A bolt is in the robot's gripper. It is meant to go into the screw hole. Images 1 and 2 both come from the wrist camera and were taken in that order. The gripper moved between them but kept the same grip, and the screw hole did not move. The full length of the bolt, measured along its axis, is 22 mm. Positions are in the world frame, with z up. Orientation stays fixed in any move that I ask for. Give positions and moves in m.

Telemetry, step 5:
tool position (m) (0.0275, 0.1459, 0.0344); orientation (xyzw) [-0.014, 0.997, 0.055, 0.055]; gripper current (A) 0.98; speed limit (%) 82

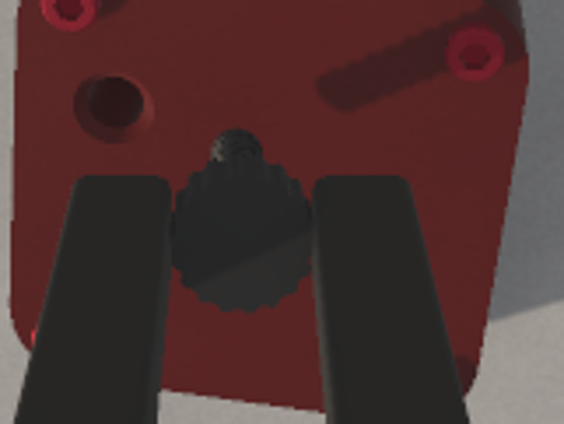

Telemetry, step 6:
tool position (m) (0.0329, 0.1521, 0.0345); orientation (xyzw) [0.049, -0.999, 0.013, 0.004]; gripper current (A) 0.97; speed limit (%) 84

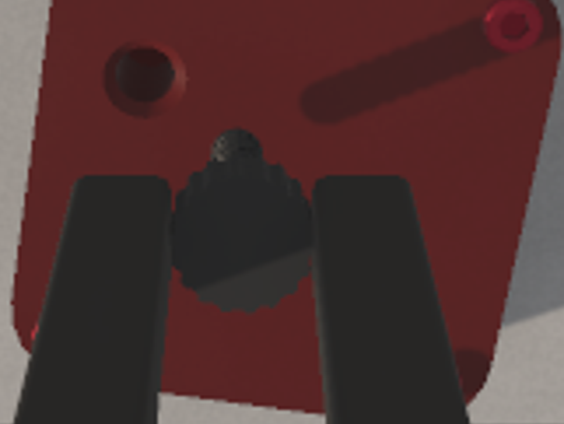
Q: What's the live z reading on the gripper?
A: 0.0345 m
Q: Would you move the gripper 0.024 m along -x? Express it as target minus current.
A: (-0.0240, 0.0000, 0.0000)
